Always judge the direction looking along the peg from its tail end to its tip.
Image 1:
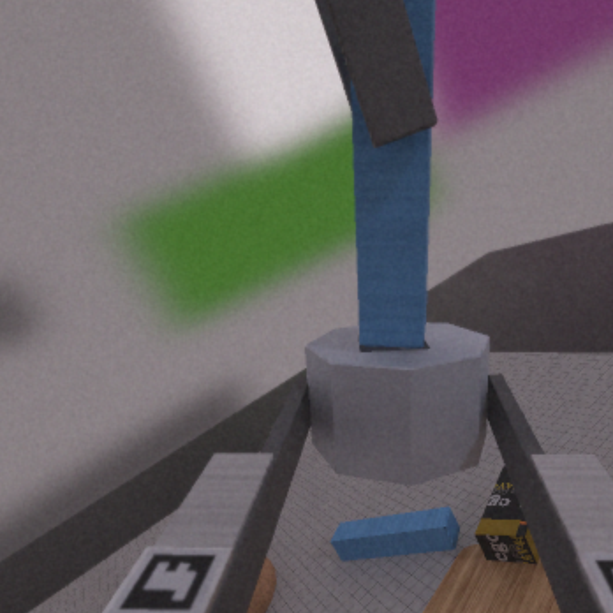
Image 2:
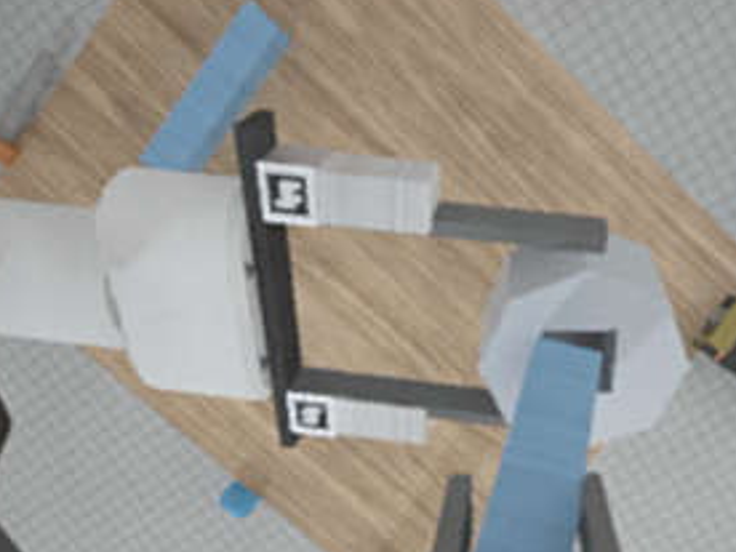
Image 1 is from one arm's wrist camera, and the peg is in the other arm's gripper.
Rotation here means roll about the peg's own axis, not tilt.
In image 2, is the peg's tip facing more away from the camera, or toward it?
Away
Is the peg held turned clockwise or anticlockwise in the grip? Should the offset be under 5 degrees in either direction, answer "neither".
Clockwise
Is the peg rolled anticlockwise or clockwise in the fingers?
Clockwise
